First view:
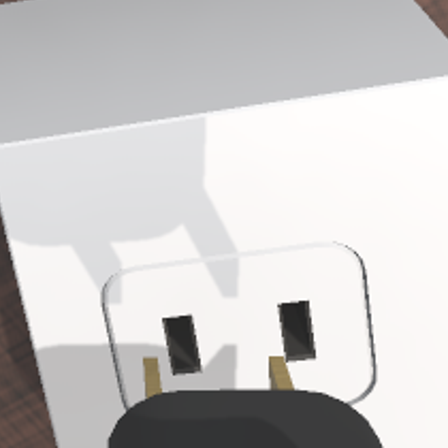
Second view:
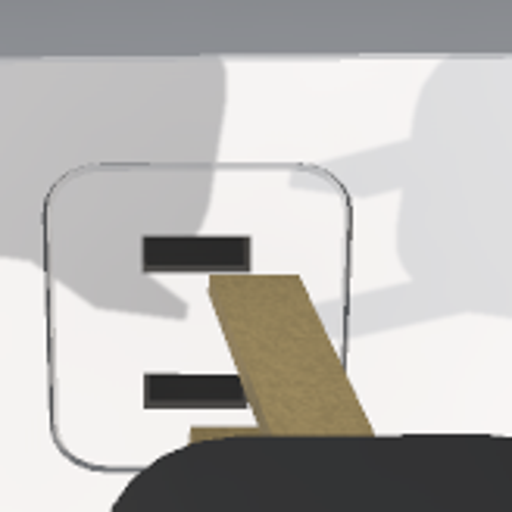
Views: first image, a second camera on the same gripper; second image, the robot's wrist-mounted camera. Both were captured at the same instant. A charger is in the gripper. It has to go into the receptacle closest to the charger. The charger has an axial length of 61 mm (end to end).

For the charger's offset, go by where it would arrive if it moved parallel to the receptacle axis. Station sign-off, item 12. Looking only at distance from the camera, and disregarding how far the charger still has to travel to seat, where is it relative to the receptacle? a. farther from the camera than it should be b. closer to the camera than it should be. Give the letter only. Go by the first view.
b
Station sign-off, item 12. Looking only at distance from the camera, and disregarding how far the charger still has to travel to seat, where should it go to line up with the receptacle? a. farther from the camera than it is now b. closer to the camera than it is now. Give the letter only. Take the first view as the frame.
a
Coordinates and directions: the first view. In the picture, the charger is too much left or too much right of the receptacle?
Too much left
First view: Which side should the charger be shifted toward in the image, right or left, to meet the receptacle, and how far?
Right, 3.8 mm
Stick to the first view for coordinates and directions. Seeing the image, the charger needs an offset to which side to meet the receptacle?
The right
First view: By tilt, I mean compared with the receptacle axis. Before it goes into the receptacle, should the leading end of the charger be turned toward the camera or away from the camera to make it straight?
toward
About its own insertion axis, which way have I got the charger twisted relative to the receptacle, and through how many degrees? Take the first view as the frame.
Clockwise, through 6 degrees.
